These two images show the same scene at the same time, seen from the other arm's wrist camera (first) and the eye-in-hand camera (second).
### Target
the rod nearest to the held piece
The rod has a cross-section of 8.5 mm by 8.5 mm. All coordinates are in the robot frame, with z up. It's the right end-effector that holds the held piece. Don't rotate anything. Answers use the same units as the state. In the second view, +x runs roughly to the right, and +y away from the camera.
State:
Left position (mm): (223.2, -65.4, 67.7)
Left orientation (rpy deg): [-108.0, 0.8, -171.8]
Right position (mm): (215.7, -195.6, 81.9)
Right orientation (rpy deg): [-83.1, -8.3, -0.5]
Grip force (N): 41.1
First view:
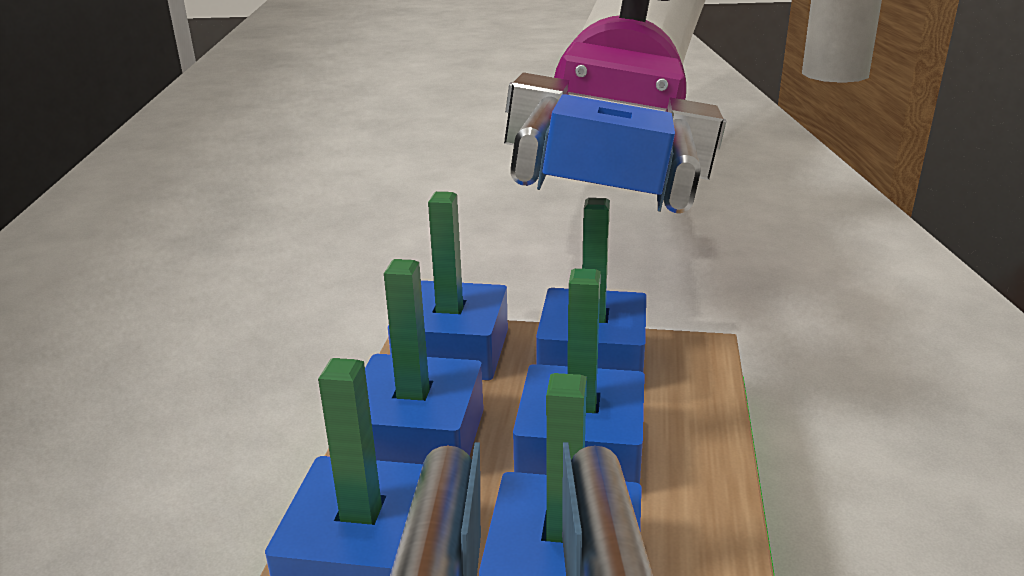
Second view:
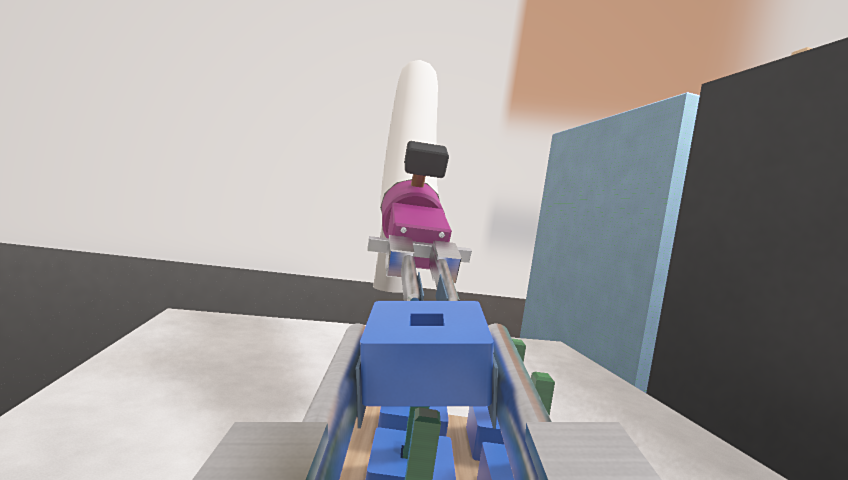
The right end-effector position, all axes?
(215.7, -195.6, 81.9)

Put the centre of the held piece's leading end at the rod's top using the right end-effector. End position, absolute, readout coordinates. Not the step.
(217.8, -197.4, 70.2)
